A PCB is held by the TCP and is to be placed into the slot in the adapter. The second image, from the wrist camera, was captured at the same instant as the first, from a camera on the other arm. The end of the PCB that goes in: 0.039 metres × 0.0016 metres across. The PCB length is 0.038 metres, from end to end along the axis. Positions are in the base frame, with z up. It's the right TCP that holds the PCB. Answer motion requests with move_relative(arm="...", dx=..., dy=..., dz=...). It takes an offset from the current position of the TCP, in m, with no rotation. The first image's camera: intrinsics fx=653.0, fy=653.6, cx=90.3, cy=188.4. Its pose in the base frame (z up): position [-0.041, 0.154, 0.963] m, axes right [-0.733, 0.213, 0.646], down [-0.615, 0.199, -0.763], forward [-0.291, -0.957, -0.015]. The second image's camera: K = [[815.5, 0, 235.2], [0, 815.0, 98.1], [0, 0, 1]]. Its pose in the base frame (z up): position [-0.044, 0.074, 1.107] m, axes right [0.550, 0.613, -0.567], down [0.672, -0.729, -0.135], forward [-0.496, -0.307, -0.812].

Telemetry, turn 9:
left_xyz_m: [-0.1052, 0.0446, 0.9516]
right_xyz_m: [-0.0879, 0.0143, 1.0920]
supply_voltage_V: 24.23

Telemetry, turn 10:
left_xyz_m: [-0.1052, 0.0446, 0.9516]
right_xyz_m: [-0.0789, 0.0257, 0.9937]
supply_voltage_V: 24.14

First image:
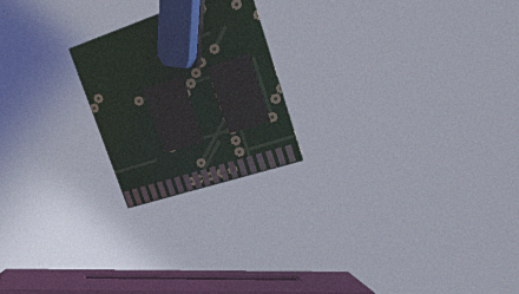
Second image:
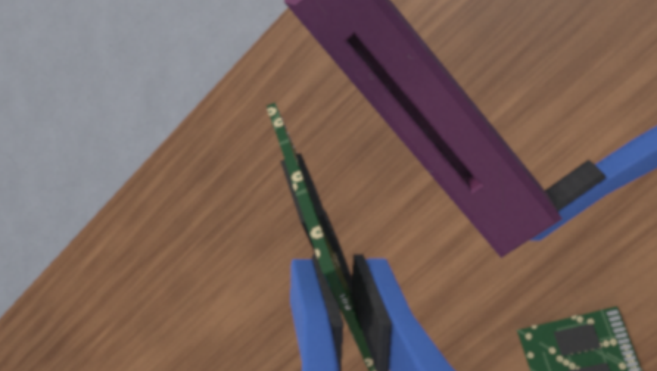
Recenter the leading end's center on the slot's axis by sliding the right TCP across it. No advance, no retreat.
move_relative(arm="right", dx=0.0086, dy=0.0193, dz=-0.0072)

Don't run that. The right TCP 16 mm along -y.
move_relative(arm="right", dx=0.0000, dy=-0.0160, dz=0.0000)
